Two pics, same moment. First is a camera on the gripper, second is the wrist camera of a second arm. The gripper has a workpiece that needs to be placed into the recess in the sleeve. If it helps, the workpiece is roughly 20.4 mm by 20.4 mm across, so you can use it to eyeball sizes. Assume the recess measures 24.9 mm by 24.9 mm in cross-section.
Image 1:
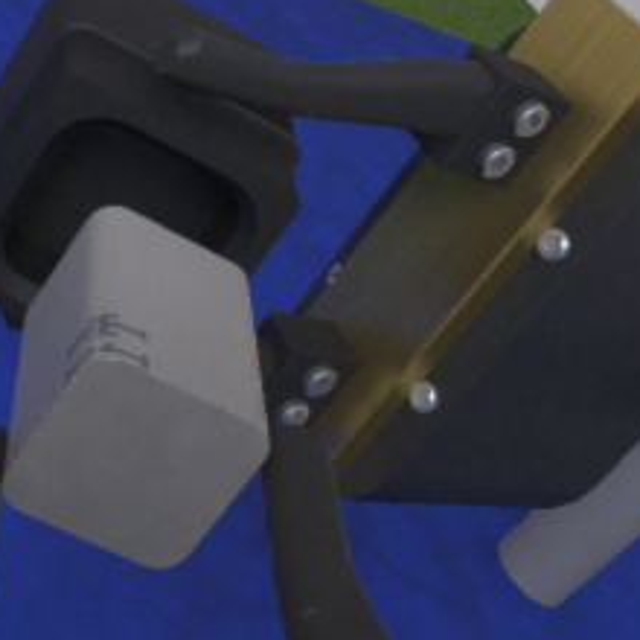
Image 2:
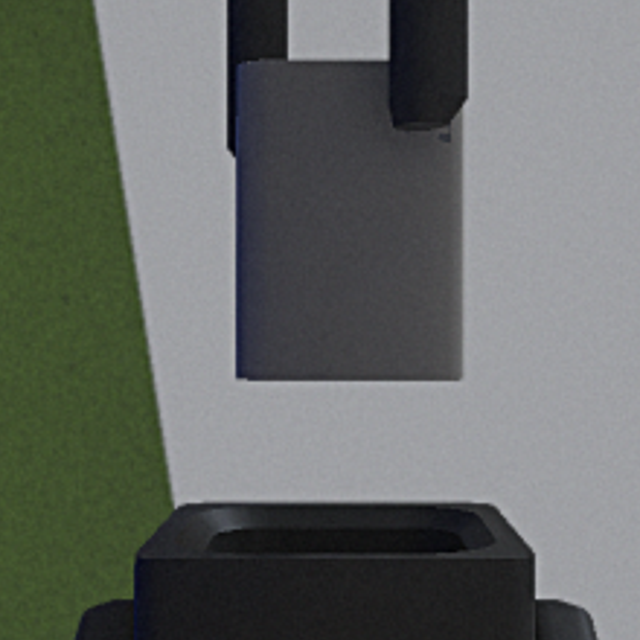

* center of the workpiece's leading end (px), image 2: (349, 376)
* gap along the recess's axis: 14.4 mm
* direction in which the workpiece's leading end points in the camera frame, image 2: [0.00, 1.00, -0.02]
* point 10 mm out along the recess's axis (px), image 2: (336, 422)
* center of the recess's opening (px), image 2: (336, 526)
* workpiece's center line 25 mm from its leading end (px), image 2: (349, 113)
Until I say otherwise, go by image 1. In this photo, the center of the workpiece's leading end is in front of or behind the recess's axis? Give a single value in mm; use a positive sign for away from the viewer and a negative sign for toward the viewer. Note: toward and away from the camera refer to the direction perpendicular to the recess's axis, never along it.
-0.3
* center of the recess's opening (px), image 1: (120, 240)
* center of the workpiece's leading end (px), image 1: (135, 303)
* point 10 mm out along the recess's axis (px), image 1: (119, 284)
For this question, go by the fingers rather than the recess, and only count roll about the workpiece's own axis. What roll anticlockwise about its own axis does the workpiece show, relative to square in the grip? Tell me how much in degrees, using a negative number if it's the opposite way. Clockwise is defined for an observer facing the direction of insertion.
-30
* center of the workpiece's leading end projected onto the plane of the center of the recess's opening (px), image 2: (349, 529)
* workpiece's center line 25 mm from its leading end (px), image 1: (134, 447)
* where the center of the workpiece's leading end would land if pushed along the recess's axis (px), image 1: (136, 238)
